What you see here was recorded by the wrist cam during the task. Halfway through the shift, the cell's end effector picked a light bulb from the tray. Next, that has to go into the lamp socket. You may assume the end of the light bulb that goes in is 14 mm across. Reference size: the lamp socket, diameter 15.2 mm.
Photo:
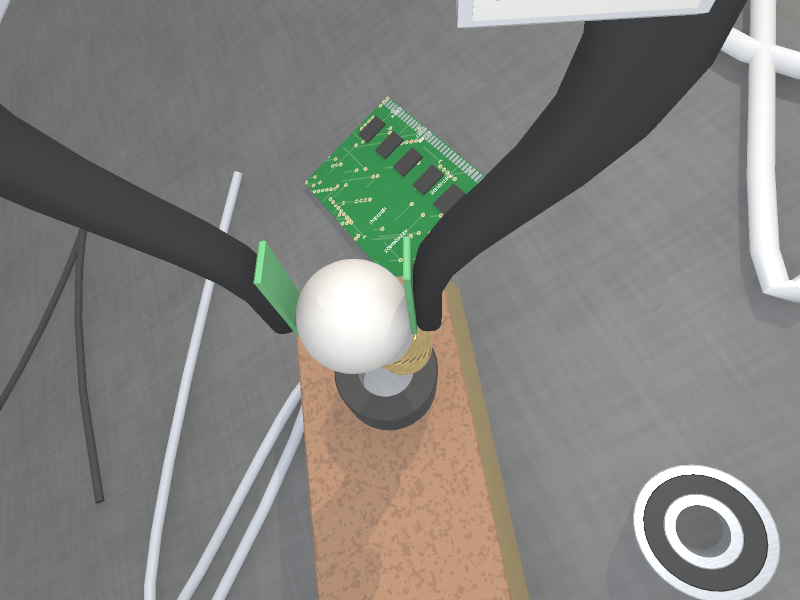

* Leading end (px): [406, 348]
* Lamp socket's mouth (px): [385, 368]
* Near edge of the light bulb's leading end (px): [412, 374]
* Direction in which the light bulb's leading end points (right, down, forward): [0.38, 0.31, 0.88]
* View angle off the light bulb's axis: 25°
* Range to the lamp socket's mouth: 13.5 cm
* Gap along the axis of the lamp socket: 13.9 mm
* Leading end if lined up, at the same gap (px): [381, 354]
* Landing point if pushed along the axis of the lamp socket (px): [408, 363]
